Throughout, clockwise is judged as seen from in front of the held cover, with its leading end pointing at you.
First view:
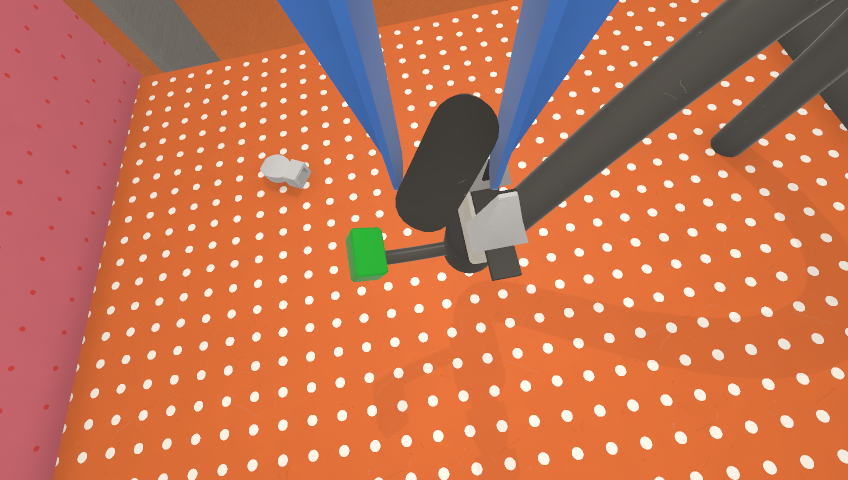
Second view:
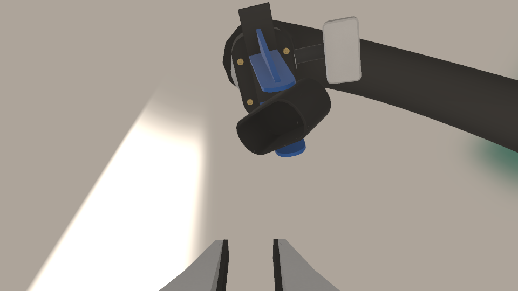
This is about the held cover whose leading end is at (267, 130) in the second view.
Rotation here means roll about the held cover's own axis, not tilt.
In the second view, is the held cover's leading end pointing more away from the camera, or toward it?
Toward
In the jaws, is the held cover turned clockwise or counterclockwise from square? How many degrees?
Counterclockwise, 27 deg
